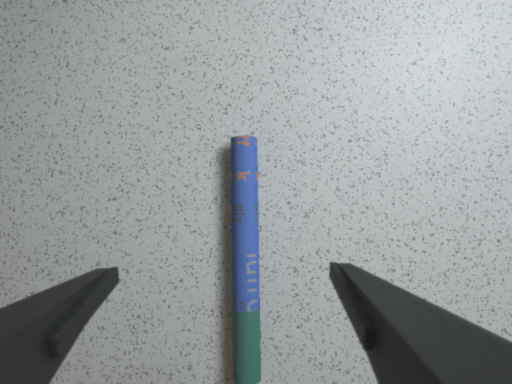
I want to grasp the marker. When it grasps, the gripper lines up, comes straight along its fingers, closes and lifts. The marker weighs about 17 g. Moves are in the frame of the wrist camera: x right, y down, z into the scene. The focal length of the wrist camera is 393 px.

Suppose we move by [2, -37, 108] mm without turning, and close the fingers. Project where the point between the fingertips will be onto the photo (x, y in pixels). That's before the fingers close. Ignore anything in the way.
[241, 172]

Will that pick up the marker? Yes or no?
Yes

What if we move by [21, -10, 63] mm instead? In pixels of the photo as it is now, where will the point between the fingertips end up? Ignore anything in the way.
[277, 225]

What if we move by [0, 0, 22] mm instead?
[229, 259]
